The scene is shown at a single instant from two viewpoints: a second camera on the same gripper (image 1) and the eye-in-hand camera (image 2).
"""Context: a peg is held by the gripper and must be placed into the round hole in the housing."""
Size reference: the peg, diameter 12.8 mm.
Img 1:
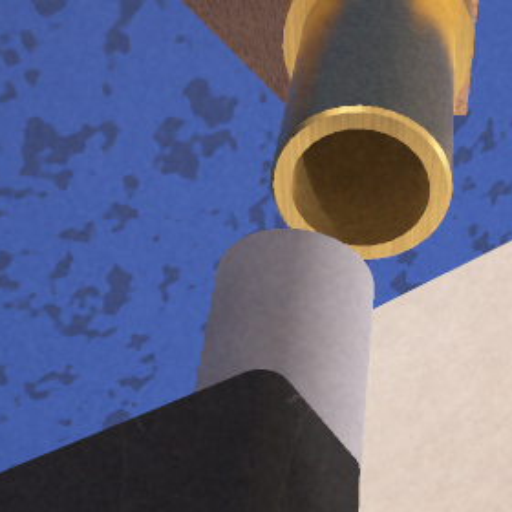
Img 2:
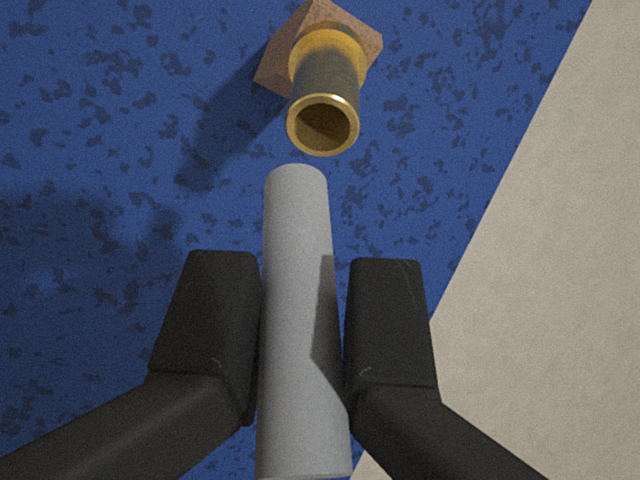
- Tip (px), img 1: (295, 285)
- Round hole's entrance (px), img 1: (359, 190)
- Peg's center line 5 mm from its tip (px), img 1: (288, 333)
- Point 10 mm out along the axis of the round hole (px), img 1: (351, 259)
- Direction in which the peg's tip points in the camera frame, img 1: [0.09, -0.84, 0.53]
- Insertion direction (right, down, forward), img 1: [0.11, -0.77, 0.63]
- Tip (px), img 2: (295, 186)
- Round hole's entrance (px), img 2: (321, 128)
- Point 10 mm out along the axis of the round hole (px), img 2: (319, 157)
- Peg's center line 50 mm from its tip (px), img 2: (304, 466)
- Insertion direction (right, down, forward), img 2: [0.06, -0.79, 0.61]
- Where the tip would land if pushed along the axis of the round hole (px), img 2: (302, 135)
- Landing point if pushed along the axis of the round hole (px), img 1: (316, 163)
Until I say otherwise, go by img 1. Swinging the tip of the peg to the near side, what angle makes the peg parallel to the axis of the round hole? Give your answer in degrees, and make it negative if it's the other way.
-7
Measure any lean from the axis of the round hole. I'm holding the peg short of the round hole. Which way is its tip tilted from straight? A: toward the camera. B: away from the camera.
A
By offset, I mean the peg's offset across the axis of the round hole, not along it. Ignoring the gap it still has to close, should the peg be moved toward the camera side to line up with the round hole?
No
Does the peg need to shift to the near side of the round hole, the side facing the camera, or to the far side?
far
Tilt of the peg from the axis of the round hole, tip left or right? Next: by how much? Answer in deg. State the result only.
Left, 2 degrees
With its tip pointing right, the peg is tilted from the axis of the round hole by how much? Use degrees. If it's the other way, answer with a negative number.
-2
